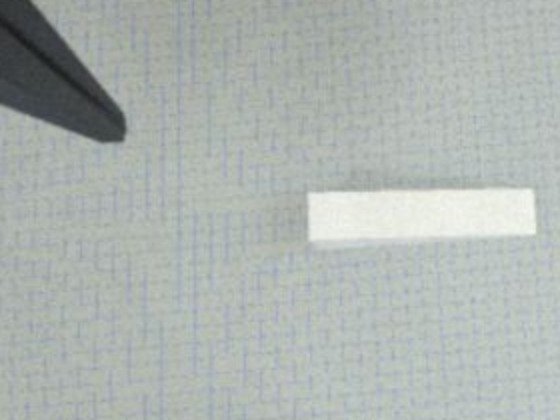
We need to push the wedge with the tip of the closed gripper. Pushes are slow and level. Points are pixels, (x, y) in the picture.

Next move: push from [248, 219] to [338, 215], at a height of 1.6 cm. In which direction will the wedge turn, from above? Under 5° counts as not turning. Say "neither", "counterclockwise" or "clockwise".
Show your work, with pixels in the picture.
In the picture, it goes mostly right.
The center of mass is at [398, 218]. Projected to the push's height, it's at [395, 213].
The push's line passes through the center of mass.
Pushing right, through the center of mass, slides it with almost no turn.
Answer: neither
